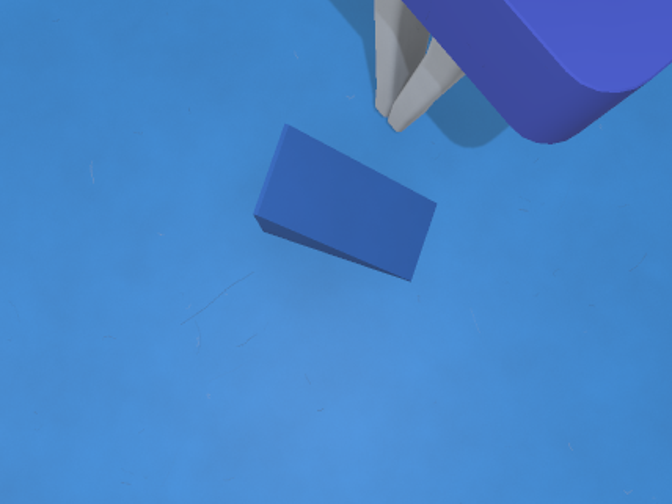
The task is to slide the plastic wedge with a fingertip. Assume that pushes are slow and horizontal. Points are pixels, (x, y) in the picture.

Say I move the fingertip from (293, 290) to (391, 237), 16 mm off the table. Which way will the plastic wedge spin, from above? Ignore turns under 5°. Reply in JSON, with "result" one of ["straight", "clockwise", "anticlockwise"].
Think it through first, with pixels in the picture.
In the picture, it goes mostly right.
The center of mass is at (328, 204).
The push's line passes below the center of mass.
Pushing right, below the center of mass, turns it counterclockwise.
Answer: {"result": "anticlockwise"}
